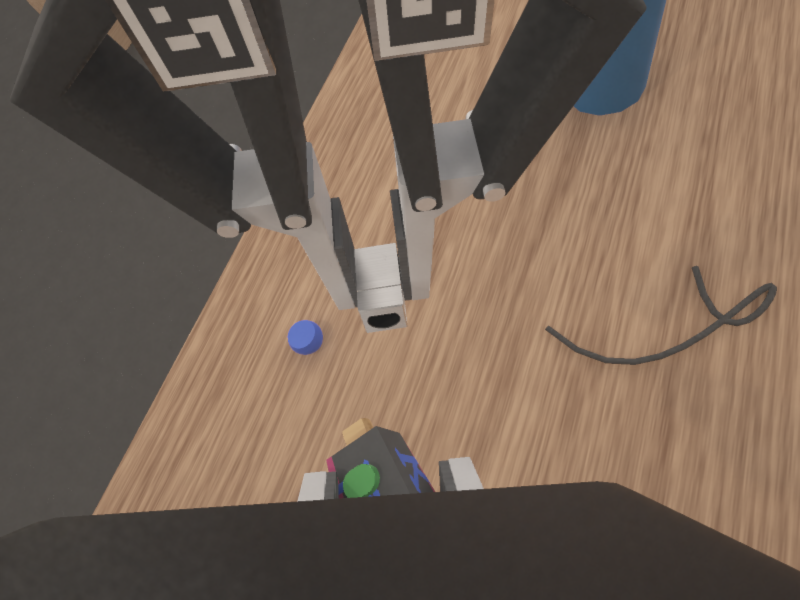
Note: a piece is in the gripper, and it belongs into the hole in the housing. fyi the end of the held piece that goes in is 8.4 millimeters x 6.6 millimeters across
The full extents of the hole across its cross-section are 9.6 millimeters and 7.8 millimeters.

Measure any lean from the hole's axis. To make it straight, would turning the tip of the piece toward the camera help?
Yes
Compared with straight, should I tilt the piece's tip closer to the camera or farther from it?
Closer to the camera.
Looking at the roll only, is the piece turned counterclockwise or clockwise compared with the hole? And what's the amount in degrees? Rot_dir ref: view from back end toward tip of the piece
Counterclockwise, 22.7 degrees
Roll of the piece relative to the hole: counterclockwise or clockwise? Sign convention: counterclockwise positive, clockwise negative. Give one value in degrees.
22.7
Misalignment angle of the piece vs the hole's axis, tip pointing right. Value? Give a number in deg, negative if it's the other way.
-17.7
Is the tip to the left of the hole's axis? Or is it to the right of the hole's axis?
Left
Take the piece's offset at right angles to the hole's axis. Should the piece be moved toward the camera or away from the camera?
toward the camera
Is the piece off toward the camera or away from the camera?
away from the camera
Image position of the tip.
(356, 426)
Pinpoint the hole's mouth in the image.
(383, 320)
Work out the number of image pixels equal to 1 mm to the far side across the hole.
1.7
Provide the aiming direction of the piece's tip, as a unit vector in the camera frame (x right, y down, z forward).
[-0.39, -0.72, 0.57]
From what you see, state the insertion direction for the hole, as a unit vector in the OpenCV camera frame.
[-0.09, -0.82, 0.56]
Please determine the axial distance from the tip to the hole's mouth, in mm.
29 mm
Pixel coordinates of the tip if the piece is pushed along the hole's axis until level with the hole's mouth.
(351, 333)
